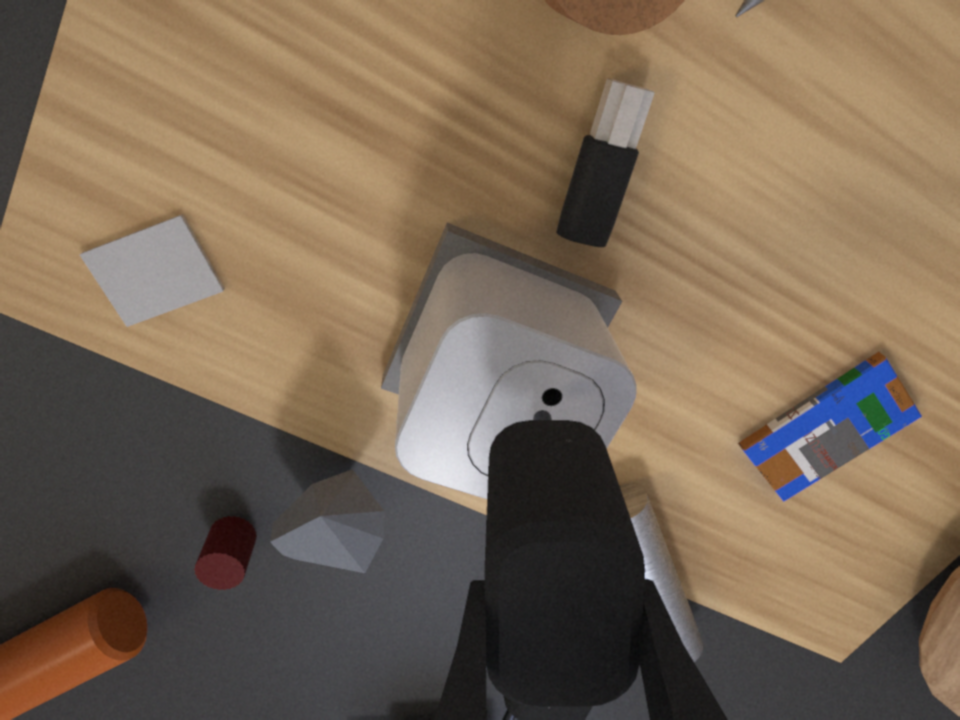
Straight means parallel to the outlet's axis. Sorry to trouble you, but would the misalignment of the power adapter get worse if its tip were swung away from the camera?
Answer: Yes
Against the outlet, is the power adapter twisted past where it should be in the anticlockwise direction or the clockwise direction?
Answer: anticlockwise
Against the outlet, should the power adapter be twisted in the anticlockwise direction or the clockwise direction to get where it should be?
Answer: clockwise
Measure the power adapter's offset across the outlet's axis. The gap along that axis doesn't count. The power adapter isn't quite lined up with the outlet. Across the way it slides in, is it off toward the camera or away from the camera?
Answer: away
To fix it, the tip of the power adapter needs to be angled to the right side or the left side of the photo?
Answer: It needs to be angled to the left side.
